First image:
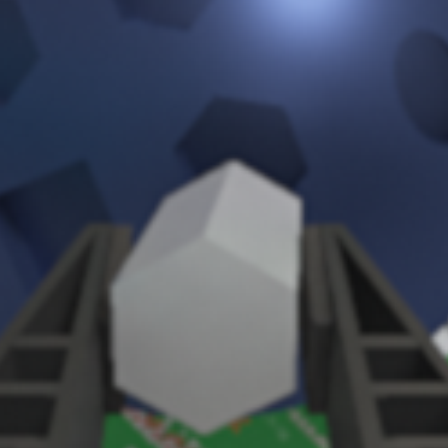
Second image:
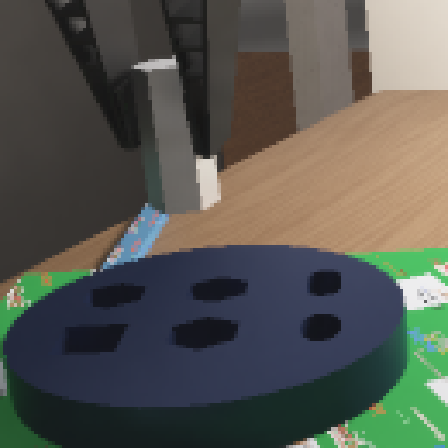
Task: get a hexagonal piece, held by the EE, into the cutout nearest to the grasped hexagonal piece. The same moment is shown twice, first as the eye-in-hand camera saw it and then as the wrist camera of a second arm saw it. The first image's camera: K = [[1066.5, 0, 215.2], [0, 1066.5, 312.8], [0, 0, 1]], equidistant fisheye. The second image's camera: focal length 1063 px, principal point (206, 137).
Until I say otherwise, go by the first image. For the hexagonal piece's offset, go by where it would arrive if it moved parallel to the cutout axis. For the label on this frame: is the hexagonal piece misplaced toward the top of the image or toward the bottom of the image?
Bottom
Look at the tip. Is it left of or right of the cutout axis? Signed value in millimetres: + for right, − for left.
2
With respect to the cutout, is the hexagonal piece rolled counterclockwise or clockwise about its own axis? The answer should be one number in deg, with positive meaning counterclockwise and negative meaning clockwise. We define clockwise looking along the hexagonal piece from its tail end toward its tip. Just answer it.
-22
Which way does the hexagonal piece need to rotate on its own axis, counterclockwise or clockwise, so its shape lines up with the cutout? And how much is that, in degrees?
22° counterclockwise
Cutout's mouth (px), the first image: (240, 159)
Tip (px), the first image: (233, 236)
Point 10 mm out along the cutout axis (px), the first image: (237, 169)
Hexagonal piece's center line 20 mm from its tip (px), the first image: (221, 277)
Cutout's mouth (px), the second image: (203, 332)
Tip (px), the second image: (184, 203)
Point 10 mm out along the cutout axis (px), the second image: (199, 302)
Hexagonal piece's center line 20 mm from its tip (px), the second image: (176, 137)
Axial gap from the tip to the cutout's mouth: 42 mm
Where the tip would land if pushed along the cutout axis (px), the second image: (201, 338)
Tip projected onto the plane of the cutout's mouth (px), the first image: (249, 180)
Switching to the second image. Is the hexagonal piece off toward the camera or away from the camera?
toward the camera
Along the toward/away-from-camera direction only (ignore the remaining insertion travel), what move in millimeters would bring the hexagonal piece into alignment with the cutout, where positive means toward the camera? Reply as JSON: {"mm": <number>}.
{"mm": -4}
